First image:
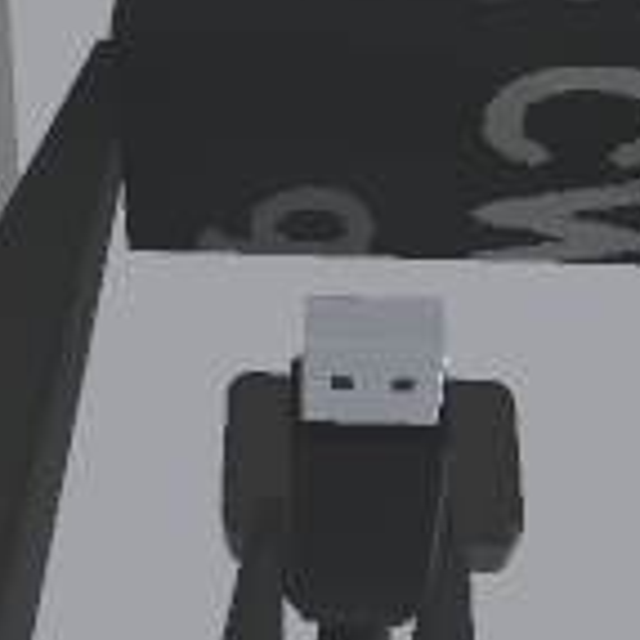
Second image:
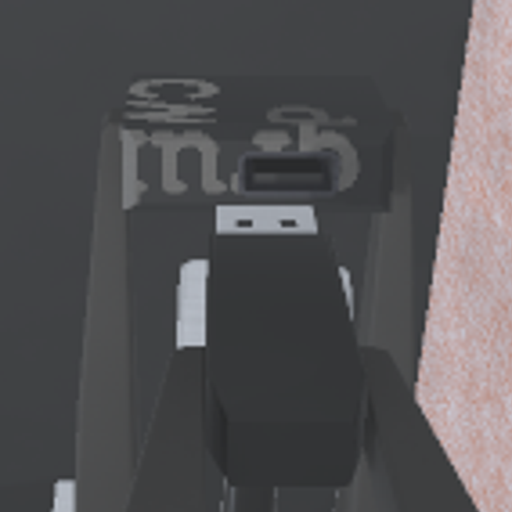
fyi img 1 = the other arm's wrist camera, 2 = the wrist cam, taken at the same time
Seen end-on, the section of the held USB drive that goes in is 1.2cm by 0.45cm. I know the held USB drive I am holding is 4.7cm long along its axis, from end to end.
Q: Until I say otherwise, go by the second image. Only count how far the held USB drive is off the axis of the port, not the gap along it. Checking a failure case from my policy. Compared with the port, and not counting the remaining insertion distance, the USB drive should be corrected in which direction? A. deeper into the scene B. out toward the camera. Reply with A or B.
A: A
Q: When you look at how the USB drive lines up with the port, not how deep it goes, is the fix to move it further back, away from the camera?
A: Yes
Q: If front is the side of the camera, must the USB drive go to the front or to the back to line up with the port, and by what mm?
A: To the back, 1 mm.
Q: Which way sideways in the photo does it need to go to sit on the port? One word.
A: right
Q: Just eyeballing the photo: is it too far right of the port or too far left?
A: It's too far left.
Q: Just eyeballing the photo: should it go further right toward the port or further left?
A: It should go further right.
